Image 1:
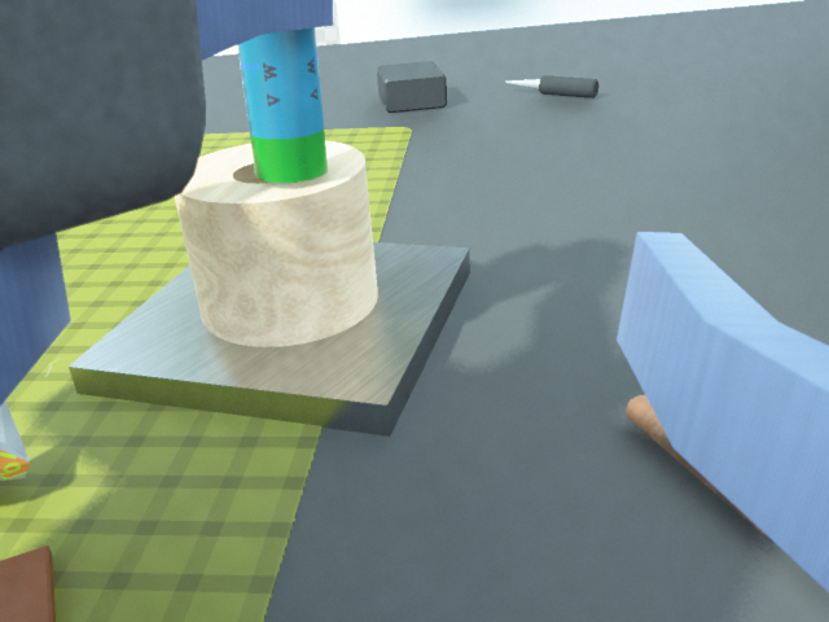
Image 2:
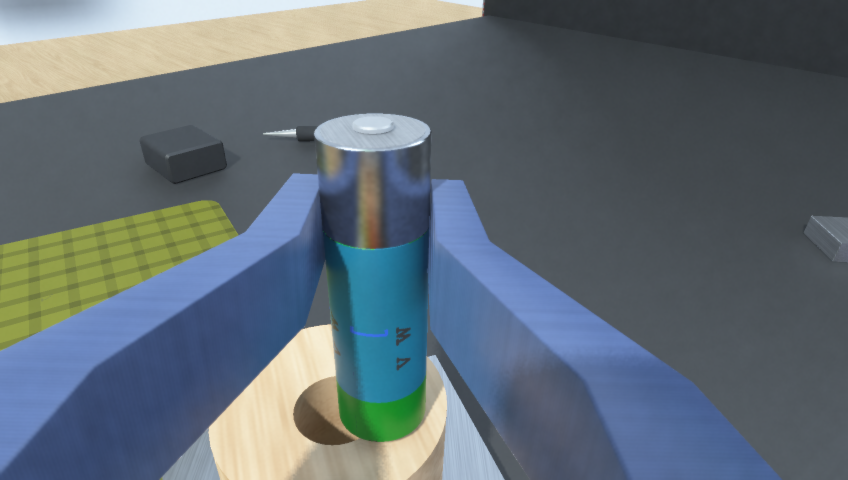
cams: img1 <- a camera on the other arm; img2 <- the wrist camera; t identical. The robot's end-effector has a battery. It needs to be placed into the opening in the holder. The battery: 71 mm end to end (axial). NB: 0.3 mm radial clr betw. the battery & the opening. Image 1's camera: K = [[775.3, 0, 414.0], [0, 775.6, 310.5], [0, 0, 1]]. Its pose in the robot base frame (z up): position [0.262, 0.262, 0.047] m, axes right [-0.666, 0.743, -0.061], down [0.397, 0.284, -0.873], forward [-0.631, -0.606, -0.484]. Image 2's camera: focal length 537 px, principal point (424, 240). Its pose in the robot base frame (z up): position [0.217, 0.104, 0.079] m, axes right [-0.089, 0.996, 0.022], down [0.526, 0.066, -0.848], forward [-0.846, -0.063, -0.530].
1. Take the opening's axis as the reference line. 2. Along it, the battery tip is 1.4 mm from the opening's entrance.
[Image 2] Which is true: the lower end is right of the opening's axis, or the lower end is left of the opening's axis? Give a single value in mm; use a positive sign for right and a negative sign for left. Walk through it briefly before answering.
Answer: Lower end at (382, 407), opening at (337, 408)
Gap along the axis ≈ 1.4 mm
Pushed straight in, it lands at (382, 411)
Its miss has a component of 44.6 px right
Scale that way ≈ 4.11 px/mm
Offset = 44.6 / 4.11 = 10.9 mm
Answer: 10.9
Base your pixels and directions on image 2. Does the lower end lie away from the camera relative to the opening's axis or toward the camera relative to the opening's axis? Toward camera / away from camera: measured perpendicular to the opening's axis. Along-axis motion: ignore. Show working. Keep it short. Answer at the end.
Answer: Image 2: lower end at (382, 407), opening at (337, 408)
Image 1: lower end at (292, 173), opening at (268, 171)
Let g be the gap along the axis, d the offset away from image 2's camera, and s the offset to the right in image 2
s ≈ 10.9 mm
In image 2 it looks -1.5 mm out along the axis: 0.66 g + 0.75 d - 0.04 s = -1.5
In image 1 it looks -1.4 mm out along the axis: 0.95 g + 0.23 d - 0.2 s = -1.4
Solving: g = 1.5 mm, d = -2.7 mm
Answer: Toward
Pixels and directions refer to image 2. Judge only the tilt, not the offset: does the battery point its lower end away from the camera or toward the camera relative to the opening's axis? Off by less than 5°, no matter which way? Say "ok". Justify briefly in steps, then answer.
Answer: If it were straight, the battery would be seen about 41° from end-on
It's seen about 43° from end-on
Its upper end leans 43 - 41 = 2° away from the camera, so its lower end points toward the camera
Answer: ok
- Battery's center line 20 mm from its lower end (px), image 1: (284, 103)
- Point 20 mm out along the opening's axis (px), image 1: (257, 104)
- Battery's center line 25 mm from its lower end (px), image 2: (379, 326)
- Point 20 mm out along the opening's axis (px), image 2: (332, 347)
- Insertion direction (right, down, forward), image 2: [-0.02, 0.85, 0.53]
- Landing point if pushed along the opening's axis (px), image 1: (292, 177)
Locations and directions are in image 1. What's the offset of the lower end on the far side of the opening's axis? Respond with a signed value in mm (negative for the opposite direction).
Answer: -8.9
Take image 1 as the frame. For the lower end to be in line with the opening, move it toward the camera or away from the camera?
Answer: Away
